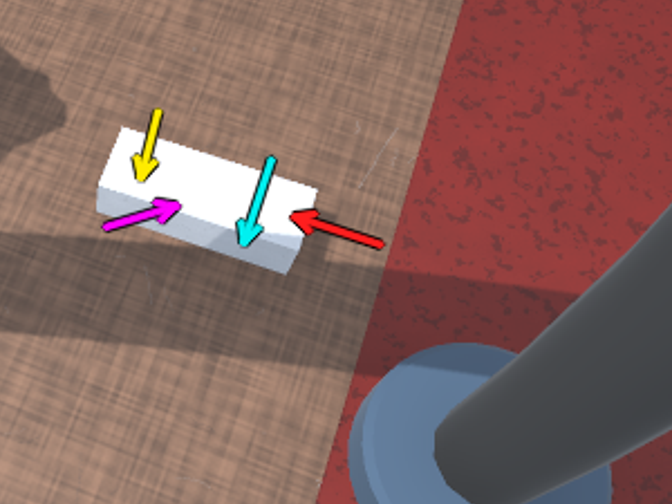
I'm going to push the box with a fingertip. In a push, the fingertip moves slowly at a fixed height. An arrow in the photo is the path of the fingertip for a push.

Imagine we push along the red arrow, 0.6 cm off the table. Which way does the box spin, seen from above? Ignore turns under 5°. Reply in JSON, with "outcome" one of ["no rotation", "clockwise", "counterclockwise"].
{"outcome": "no rotation"}
